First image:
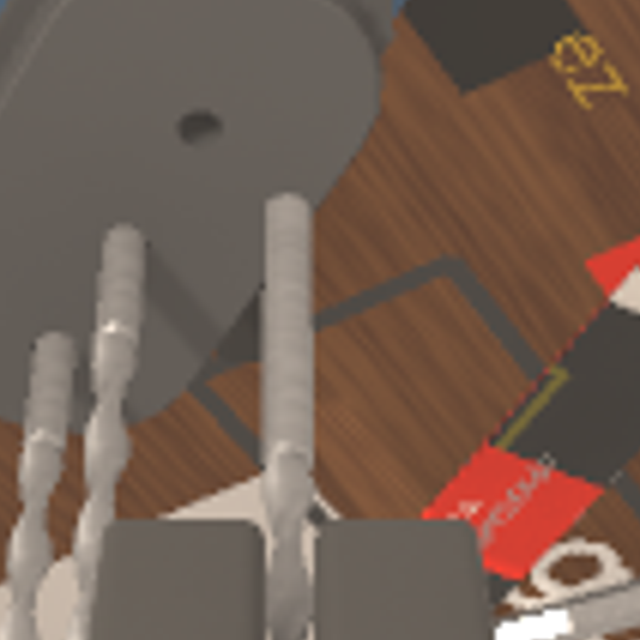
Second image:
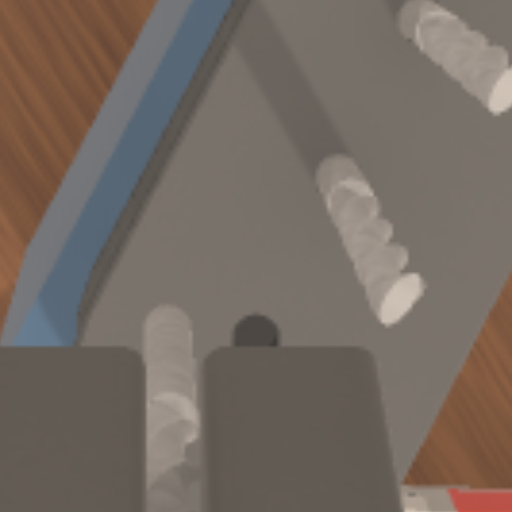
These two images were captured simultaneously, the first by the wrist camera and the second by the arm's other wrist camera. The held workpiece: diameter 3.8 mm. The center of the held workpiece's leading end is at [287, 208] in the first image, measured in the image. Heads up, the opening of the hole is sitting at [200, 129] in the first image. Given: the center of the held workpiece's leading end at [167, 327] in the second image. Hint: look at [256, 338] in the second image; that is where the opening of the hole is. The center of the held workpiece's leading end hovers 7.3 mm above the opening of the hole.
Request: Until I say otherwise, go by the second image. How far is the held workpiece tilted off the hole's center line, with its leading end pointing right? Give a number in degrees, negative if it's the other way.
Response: 0
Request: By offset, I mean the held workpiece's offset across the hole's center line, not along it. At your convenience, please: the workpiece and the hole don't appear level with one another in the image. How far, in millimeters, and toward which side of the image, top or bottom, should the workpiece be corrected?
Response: Toward the bottom, 2.6 mm
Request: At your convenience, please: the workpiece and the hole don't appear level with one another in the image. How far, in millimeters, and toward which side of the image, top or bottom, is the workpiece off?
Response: Toward the top, 2.6 mm
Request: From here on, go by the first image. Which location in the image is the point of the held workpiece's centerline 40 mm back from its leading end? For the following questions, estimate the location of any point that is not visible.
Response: [290, 602]
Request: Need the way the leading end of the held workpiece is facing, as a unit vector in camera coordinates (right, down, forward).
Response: [0.00, -0.56, 0.83]
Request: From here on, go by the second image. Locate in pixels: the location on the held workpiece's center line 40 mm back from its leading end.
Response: [171, 475]
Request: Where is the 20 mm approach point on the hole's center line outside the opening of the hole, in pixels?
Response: [268, 401]
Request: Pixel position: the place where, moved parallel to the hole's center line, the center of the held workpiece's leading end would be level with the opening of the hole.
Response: [167, 307]
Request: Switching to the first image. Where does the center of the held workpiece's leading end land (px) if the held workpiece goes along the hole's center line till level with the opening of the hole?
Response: [286, 152]
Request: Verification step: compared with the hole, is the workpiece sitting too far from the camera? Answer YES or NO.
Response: YES
